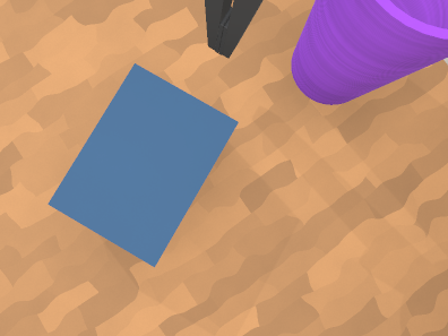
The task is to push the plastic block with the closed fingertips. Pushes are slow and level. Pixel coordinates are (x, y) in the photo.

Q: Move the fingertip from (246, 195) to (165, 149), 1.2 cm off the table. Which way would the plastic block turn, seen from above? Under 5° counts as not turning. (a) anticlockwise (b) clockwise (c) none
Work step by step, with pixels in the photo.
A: In the photo, it goes mostly left.
The center of mass is at (149, 168).
The push's line passes above the center of mass.
Pushing left, above the center of mass, turns it counterclockwise.
Answer: a
